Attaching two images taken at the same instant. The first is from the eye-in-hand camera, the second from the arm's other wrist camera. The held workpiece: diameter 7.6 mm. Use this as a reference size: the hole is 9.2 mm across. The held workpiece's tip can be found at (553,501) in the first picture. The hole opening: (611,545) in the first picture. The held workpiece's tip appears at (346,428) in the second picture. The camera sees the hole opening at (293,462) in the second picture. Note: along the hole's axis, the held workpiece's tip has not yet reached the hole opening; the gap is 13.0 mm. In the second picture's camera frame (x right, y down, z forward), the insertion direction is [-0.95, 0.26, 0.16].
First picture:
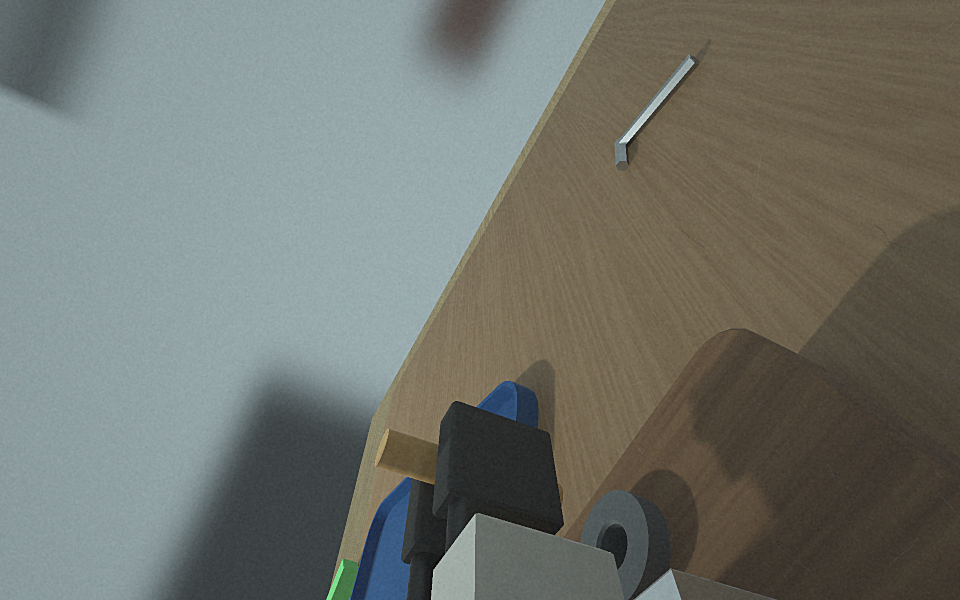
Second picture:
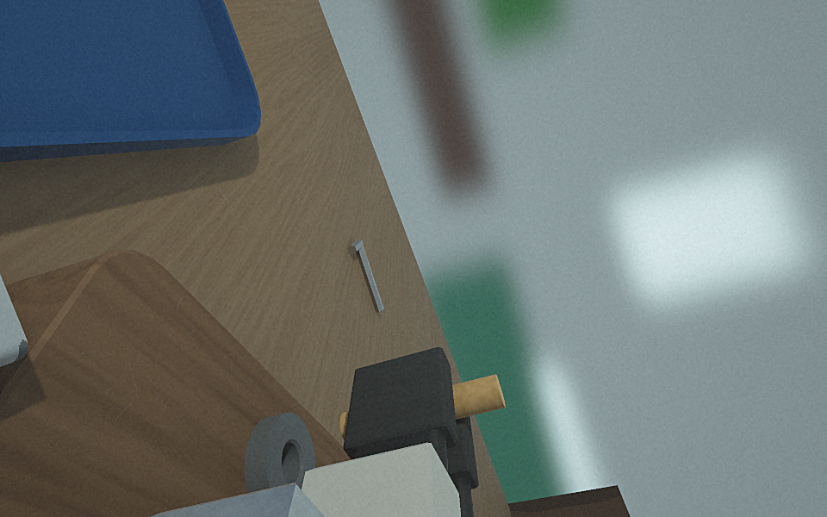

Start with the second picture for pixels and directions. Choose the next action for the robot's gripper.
Shift the held workpiece 5 mm down in the image and 4 mm closer to the camera. Then guide it straight in.
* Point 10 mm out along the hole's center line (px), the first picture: (570,532)
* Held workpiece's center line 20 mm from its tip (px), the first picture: (468,474)
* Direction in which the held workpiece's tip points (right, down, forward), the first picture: [0.91, 0.36, 0.22]
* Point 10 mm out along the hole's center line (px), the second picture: (331,454)
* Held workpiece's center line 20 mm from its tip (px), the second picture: (423,409)
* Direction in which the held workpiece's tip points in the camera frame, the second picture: [-0.94, 0.29, 0.18]
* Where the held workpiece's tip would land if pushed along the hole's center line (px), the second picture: (299,438)
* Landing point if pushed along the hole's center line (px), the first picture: (604,518)
